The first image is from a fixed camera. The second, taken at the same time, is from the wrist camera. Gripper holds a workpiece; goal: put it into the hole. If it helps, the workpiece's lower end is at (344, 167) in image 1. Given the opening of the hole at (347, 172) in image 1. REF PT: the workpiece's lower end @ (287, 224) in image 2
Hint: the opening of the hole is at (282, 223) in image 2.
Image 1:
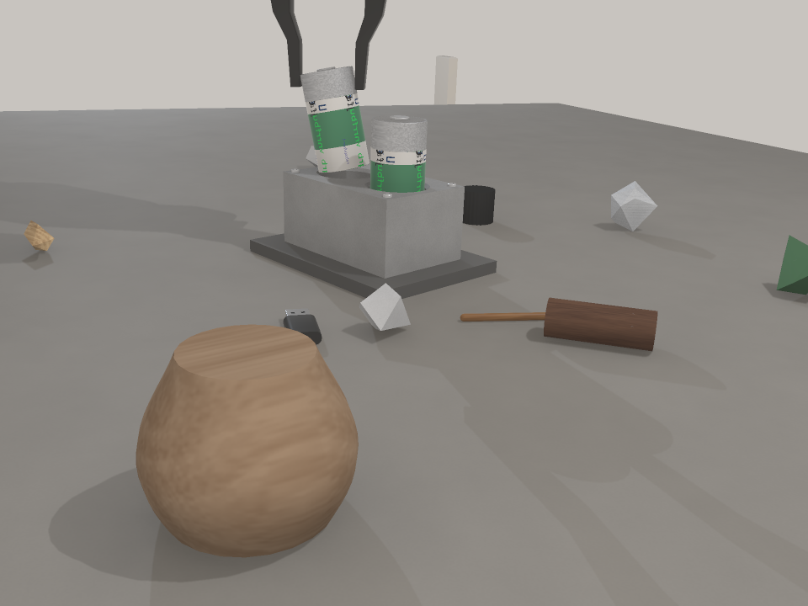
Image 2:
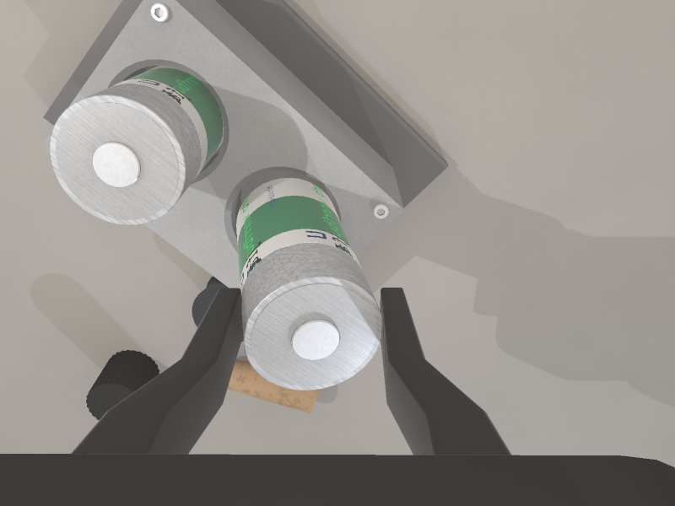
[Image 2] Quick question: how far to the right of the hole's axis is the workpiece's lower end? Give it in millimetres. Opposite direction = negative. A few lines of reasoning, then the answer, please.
Leading end at (287, 224), hole at (282, 223)
Gap along the axis ≈ 3.3 mm
Pushed straight in, it lands at (287, 220)
Its miss has a component of 4.4 px right
Scale that way ≈ 2.99 px/mm
Offset = 4.4 / 2.99 = 1.5 mm
Answer: 1.5
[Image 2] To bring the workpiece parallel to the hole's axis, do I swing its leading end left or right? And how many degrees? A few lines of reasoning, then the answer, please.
Leading end at (287, 224)
50 mm back along its center line: (308, 310)
If it were straight, that would be at (267, 304)
The difference has a component of 41.1 px right
At about 4.02 px/mm, that's 41.1 / 4.02 = 10.2 mm
Its back end leans asin(10.2 / 50) = 12° that way, so its leading end points left
Answer: Right, 12°
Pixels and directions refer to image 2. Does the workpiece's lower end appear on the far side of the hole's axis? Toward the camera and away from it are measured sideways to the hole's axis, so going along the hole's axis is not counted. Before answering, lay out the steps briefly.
Image 2: leading end at (287, 224), hole at (282, 223)
Image 1: leading end at (344, 167), hole at (347, 172)
Let g be the gap along the axis, d the offset away from image 2's camera, and s the offset to the right in image 2
s ≈ 1.5 mm
In image 2 it looks 0.0 mm out along the axis: 0.41 g + 0.91 d - 0.01 s = 0.0
In image 1 it looks 3.1 mm out along the axis: 0.98 g + 0.17 d + 0.07 s = 3.1
Solving: g = 3.3 mm, d = -1.5 mm
Answer: No
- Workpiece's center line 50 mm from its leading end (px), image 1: (329, 88)
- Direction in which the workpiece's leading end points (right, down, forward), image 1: [0.16, 0.95, 0.28]
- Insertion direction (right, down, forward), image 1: [-0.03, 0.94, 0.34]
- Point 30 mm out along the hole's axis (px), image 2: (272, 264)
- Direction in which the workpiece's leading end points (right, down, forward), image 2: [-0.19, -0.48, 0.86]
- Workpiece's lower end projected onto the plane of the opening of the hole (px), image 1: (344, 173)
